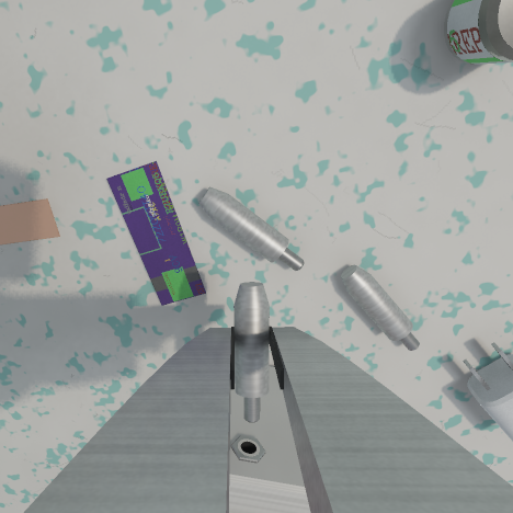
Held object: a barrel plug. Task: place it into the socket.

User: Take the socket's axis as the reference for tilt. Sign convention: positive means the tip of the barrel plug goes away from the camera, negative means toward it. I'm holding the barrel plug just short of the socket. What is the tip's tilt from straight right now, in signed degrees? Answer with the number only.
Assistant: -11
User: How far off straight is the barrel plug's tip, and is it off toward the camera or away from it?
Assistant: 11°, toward the camera
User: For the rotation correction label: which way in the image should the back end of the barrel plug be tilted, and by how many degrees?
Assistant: Right, 14°
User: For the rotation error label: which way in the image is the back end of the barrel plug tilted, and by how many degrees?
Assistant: Left, 14°
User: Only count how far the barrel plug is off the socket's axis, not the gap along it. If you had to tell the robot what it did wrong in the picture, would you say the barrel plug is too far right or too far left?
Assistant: I'd say it's too far left.
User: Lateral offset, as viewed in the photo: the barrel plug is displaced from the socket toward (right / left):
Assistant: Left
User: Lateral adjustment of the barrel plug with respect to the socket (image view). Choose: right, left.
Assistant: Right
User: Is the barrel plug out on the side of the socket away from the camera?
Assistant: Yes
